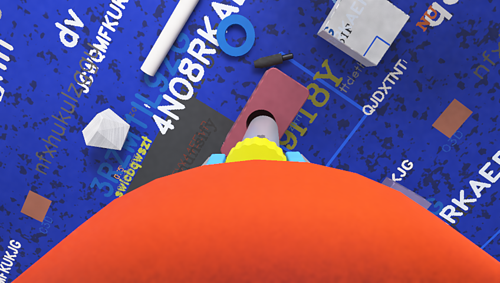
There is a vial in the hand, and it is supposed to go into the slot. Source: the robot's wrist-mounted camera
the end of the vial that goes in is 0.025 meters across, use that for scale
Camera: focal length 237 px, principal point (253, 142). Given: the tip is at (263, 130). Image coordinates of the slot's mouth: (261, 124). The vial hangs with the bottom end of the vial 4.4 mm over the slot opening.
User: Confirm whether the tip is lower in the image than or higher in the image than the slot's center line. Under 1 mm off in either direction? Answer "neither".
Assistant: Lower

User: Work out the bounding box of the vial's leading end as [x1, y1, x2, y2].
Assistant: [249, 116, 276, 142]

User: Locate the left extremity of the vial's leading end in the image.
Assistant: (249, 129)

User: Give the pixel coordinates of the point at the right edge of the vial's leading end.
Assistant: (276, 130)

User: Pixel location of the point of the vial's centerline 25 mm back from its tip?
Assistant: (261, 137)

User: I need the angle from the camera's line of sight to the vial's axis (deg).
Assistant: 13 degrees

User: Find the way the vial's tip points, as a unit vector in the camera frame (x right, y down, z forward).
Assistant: [0.08, -0.28, 0.96]

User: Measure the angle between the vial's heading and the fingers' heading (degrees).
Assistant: 5 degrees

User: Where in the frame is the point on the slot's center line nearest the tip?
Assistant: (261, 125)

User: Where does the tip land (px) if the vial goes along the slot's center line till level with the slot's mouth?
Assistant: (263, 129)
